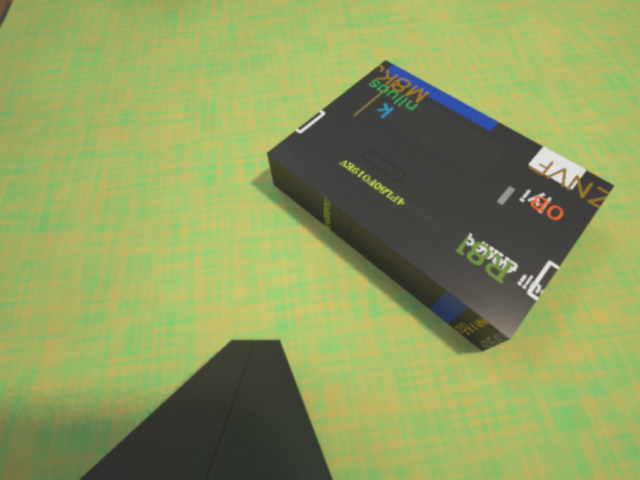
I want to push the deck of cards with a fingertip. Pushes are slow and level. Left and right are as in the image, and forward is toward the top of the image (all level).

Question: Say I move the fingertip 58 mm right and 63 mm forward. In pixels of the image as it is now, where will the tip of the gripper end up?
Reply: [429, 180]

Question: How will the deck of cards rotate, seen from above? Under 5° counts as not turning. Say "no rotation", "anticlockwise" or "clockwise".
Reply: no rotation

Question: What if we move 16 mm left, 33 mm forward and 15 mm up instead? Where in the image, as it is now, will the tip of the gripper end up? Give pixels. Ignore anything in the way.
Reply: [202, 235]
